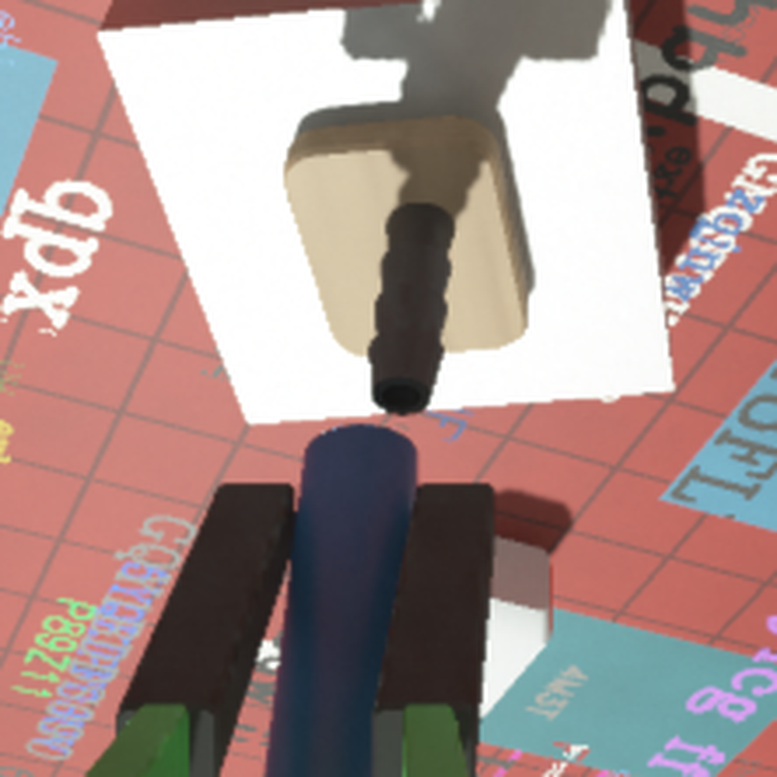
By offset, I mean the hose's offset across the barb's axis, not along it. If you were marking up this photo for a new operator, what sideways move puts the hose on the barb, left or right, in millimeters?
Right, 4.1 mm
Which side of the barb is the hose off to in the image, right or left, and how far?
Left, 4.1 mm
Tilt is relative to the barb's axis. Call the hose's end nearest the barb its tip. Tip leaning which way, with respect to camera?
Toward the camera.
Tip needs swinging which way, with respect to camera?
Away from the camera.
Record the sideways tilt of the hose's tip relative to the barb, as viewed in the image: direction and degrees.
Left, 3°
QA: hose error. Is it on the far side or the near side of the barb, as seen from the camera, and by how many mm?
Far side, 8.9 mm
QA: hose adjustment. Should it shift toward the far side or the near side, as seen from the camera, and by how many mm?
Near side, 8.9 mm
